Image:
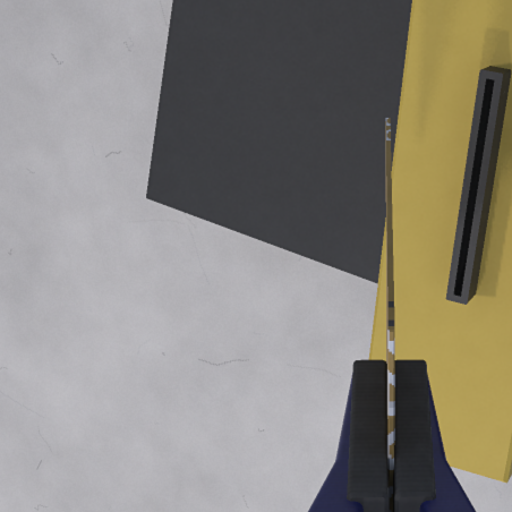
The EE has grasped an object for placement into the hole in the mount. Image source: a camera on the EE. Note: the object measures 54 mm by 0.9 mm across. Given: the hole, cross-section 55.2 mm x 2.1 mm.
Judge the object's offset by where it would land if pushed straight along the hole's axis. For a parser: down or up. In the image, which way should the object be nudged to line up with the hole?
up

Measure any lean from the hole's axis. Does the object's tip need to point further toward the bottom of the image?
Yes

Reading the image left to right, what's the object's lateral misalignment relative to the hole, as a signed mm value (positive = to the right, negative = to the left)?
-9.8 mm

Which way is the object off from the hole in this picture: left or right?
left

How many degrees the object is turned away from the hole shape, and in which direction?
5° counterclockwise

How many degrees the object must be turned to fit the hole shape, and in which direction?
5° clockwise

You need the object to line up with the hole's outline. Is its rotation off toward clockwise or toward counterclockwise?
It's off toward counterclockwise.

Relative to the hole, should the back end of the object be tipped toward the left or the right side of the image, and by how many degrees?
Toward the left side, 21 degrees
